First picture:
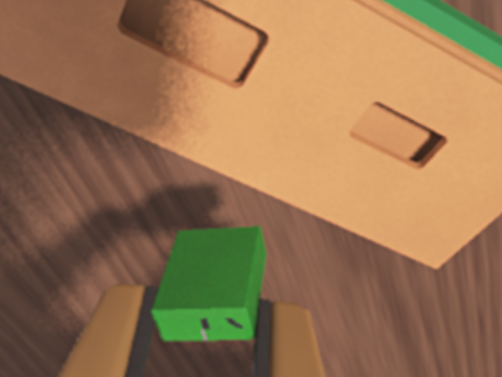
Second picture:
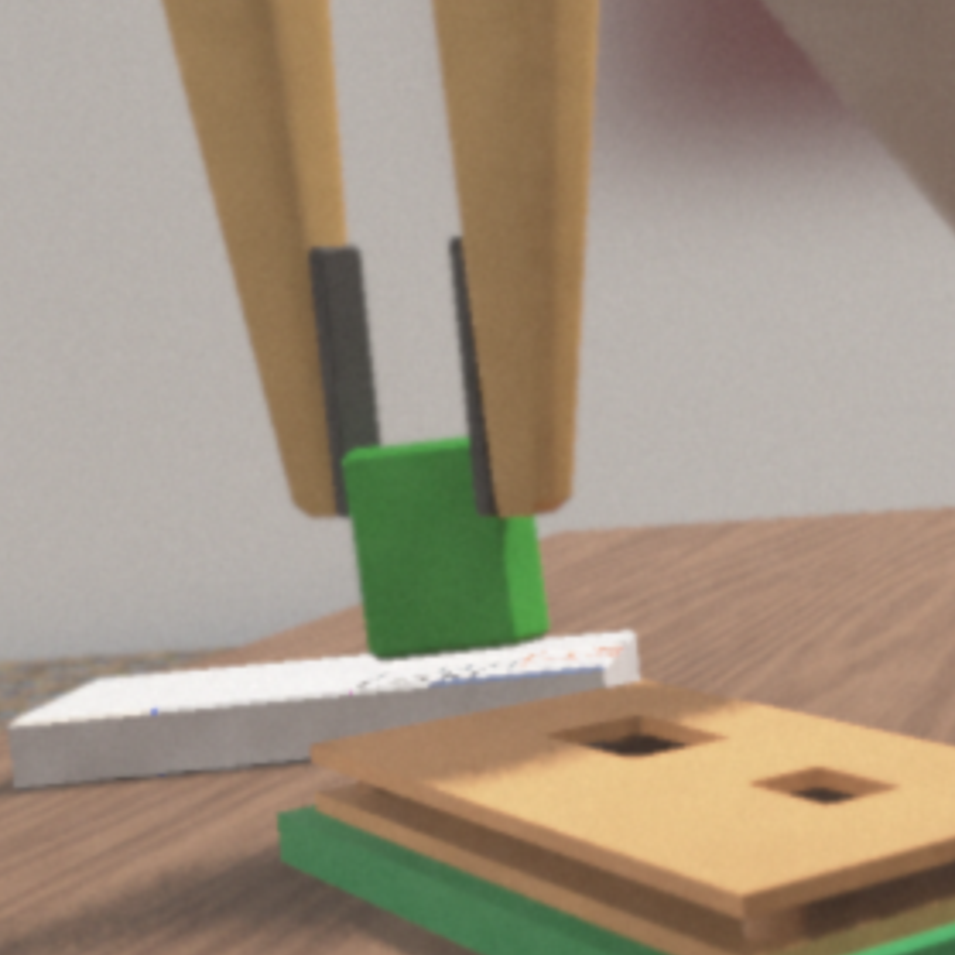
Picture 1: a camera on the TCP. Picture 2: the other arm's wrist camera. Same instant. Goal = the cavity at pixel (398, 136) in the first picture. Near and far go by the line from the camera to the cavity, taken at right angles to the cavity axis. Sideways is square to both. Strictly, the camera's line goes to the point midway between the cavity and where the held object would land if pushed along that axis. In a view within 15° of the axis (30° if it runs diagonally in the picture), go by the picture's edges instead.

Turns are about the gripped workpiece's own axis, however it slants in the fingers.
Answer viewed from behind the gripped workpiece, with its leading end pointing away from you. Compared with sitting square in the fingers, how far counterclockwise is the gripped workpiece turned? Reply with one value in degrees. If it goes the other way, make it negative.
17

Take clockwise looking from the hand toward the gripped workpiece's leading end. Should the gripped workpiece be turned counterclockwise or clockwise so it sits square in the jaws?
clockwise

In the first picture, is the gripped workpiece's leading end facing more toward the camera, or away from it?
away

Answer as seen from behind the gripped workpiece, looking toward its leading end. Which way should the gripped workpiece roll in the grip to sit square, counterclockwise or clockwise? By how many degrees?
clockwise, 17 degrees
